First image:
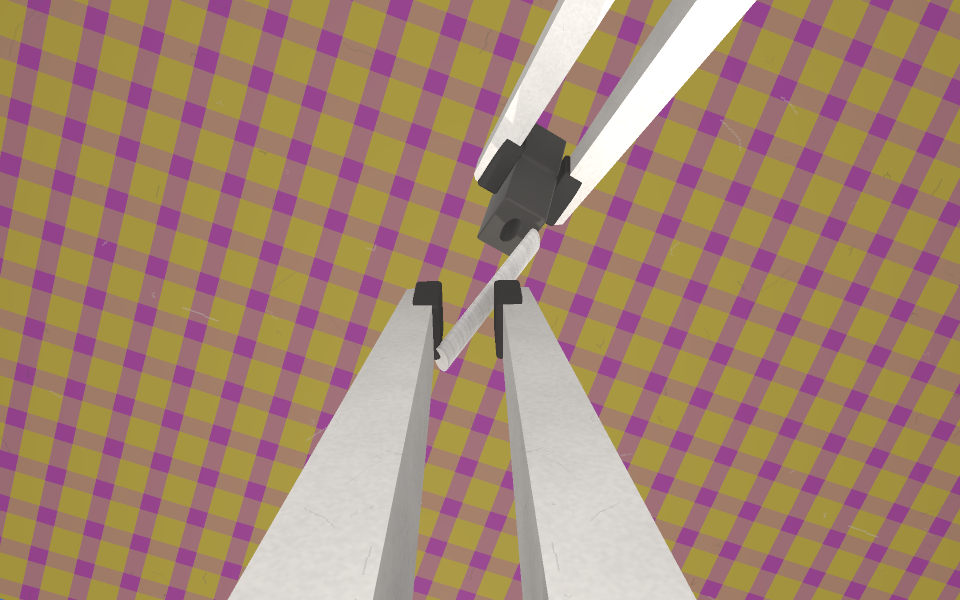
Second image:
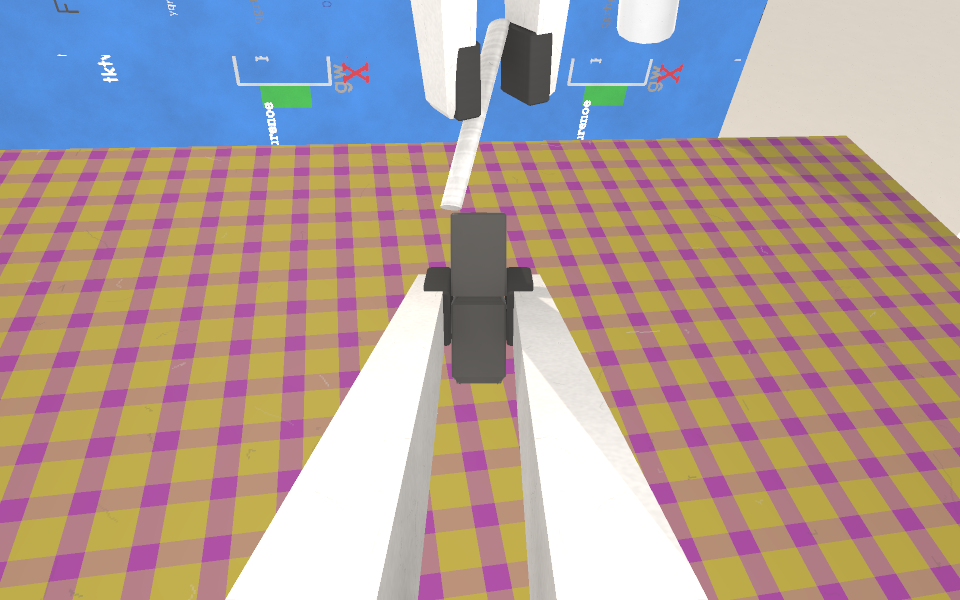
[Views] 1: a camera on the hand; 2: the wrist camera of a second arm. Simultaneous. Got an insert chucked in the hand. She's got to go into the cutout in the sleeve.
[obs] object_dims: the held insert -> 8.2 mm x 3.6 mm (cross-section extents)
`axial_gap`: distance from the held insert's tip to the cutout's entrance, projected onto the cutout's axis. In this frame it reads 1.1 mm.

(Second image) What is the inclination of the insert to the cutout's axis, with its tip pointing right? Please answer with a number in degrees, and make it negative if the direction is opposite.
-15
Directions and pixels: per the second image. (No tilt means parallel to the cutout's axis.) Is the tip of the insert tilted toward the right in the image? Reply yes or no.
no
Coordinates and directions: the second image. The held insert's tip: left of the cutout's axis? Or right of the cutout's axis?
Left
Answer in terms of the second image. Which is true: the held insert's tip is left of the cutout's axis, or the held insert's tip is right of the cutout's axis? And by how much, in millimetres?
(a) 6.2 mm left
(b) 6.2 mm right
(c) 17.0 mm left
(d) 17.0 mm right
a
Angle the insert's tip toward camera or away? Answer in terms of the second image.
away
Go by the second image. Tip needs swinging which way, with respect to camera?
Away from the camera.
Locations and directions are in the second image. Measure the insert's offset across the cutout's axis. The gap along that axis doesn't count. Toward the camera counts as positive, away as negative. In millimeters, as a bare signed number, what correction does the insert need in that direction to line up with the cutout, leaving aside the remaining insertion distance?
-1.4
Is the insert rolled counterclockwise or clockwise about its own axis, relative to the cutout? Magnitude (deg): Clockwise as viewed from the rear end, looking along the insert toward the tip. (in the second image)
27° counterclockwise
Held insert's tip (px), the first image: [533, 240]
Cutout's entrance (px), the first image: [510, 230]
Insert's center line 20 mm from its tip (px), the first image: [493, 292]
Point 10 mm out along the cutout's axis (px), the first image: [502, 256]
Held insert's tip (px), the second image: [450, 207]
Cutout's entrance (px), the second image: [478, 212]
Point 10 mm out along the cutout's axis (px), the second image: [478, 166]
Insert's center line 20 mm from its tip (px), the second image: [473, 121]
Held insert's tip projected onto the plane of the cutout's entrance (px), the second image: [450, 212]
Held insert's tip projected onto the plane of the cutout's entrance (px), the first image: [534, 238]
